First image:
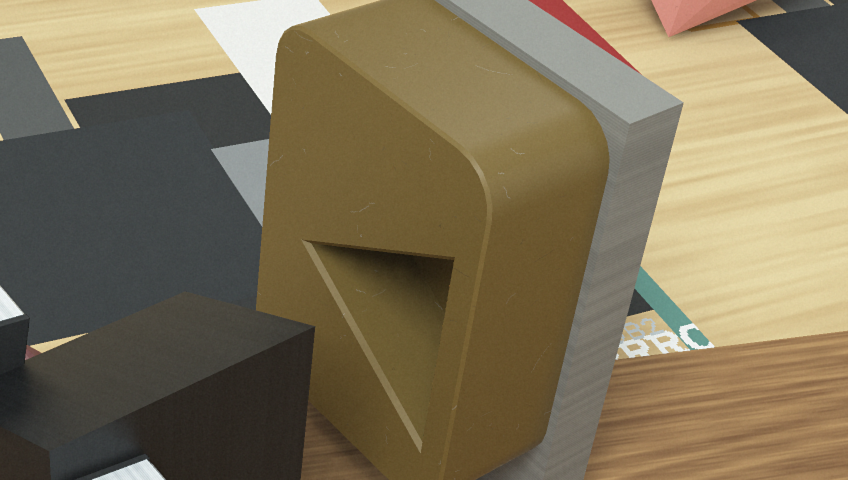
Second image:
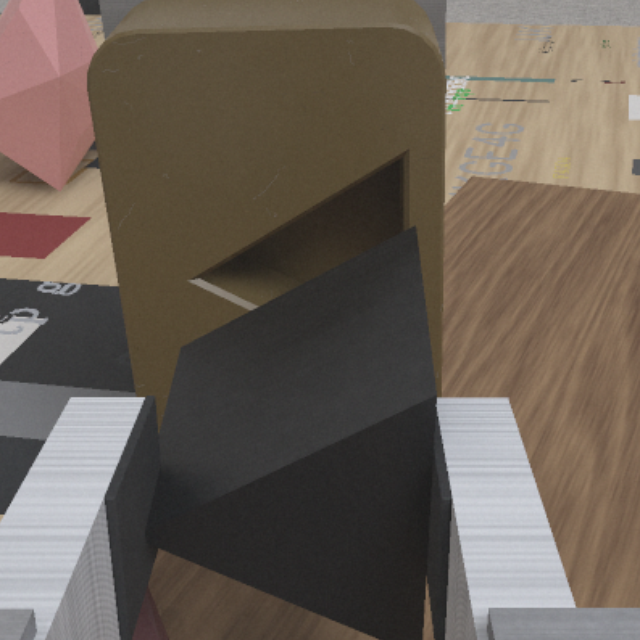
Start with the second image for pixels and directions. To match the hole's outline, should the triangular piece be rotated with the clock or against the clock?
against

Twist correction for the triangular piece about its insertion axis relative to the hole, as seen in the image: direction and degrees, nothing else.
counterclockwise 2°

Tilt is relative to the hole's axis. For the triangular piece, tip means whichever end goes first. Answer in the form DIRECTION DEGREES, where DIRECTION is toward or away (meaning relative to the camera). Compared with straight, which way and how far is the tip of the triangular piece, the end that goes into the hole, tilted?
toward 2

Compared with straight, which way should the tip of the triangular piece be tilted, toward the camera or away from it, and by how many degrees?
Away from the camera, 2°
